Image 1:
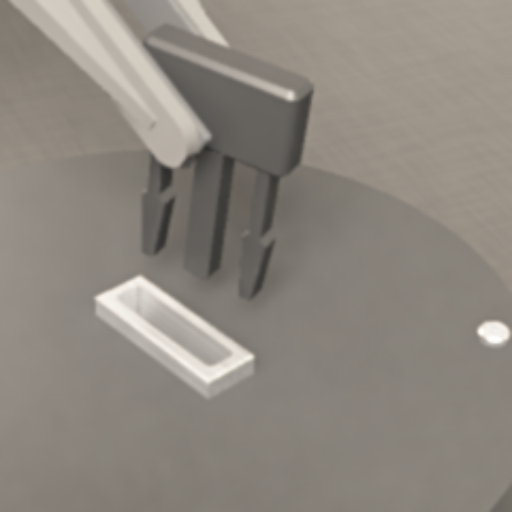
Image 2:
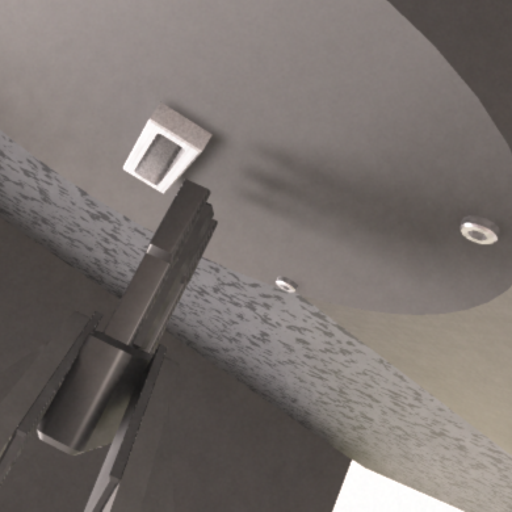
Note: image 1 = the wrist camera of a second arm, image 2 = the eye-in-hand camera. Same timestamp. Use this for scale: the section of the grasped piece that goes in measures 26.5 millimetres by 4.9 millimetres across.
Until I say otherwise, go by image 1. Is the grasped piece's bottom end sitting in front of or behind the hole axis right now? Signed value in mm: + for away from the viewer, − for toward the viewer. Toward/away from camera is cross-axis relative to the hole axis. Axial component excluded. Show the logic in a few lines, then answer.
Image 1: tip at (201, 270), hole at (172, 324)
Image 2: tip at (202, 203), hole at (157, 161)
Let g be the gap along the axis, d the offset away from image 1's camera, and s the offset to the right in image 1
s ≈ 5.3 mm
In image 1 it looks 10.1 mm out along the axis: 0.79 g + 0.62 d - 0.01 s = 10.1
In image 2 it looks 2.2 mm out along the axis: 0.94 g - 0.25 d + 0.21 s = 2.2
Solving: g = 4.1 mm, d = 11.1 mm
So: +11.1
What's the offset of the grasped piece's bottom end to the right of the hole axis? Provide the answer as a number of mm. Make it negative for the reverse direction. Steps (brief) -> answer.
Tip at (201, 270), hole at (172, 324)
Gap along the axis ≈ 4.1 mm
Pushed straight in, it lands at (201, 287)
Its miss has a component of 28.9 px to the right
Scale that way ≈ 5.41 px/mm
Offset = 28.9 / 5.41 = 5.3 mm
So: +5.3
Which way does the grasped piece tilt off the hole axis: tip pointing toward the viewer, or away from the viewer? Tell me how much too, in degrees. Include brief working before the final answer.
Tip at (201, 270)
30 mm back along its center line: (218, 135)
If it were straight, that would be at (200, 130)
The difference has a component of 3.4 px toward the viewer
At about 2.85 px/mm, that's 3.4 / 2.85 = 1.2 mm
Its tail end leans asin(1.2 / 30) = 2° that way, so its tip points away from the viewer
So: 2° away
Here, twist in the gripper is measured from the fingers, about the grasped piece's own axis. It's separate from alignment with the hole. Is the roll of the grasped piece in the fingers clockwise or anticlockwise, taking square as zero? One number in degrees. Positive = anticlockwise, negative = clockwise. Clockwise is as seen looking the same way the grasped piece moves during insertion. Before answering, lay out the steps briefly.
Across its tip, its midline runs from (147, 246) to (256, 294)
Square in the fingers, that would run from (156, 240) to (247, 301)
So it's rolled about 13° anticlockwise
So: +13
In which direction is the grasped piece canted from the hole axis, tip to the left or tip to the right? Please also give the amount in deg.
6° left
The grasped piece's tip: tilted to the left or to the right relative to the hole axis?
Left
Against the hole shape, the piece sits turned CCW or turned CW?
CCW
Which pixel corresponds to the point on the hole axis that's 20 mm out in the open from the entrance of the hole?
(171, 234)
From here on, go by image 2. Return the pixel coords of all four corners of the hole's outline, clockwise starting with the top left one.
(157, 131), (186, 149), (157, 186), (133, 172)
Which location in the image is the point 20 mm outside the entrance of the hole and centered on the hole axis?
(102, 249)
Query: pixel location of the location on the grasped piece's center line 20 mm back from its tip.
(152, 300)
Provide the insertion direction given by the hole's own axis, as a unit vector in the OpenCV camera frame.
[0.43, -0.80, 0.42]
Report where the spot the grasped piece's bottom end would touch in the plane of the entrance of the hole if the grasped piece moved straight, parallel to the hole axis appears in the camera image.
(213, 185)
